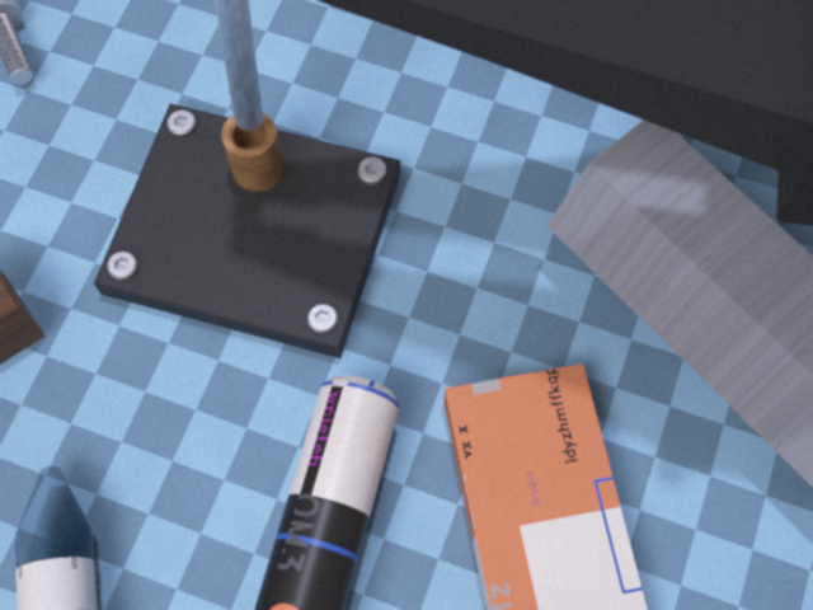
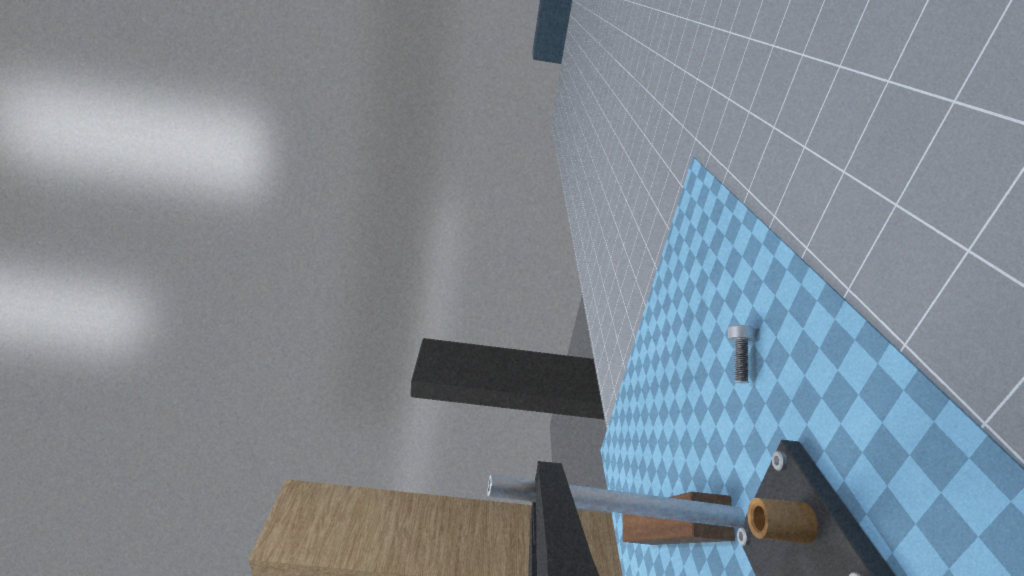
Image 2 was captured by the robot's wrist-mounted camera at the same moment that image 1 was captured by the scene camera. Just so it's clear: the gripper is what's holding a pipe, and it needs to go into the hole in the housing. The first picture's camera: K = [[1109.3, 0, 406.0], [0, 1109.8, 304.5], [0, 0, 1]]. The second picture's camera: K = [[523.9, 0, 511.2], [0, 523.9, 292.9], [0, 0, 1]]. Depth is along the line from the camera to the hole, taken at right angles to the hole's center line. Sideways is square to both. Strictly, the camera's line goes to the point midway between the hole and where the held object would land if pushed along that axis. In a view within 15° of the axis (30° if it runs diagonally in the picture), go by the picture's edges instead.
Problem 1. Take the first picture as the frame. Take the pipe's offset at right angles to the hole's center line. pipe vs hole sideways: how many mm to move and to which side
0.7 mm, left

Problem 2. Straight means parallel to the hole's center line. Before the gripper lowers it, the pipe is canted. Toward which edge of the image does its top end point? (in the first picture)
Right

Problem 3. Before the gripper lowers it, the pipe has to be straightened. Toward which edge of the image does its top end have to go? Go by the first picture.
Left

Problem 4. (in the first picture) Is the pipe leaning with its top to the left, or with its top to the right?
Top to the right

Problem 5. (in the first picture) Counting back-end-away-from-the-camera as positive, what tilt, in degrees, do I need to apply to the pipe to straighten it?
-2 degrees

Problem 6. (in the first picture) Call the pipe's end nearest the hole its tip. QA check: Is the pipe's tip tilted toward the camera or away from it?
The tip is tilted 2° toward the camera.

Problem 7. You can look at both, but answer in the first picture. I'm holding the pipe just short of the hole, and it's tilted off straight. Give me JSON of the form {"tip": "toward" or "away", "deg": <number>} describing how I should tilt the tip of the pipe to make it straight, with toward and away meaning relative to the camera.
{"tip": "away", "deg": 2}
